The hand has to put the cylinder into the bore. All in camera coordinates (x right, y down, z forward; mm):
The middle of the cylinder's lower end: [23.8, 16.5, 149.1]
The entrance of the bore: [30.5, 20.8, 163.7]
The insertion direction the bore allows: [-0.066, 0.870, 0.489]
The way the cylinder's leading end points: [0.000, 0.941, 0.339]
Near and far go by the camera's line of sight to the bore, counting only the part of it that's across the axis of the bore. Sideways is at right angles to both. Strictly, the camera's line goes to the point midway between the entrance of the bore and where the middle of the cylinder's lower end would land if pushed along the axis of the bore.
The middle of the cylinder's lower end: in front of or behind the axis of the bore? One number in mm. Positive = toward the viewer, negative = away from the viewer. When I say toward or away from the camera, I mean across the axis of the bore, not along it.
12.2

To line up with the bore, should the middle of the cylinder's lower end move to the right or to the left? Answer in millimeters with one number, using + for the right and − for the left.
4.4

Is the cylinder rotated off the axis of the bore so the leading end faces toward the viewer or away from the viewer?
toward

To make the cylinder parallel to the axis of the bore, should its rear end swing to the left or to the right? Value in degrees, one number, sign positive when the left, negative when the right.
-6.0
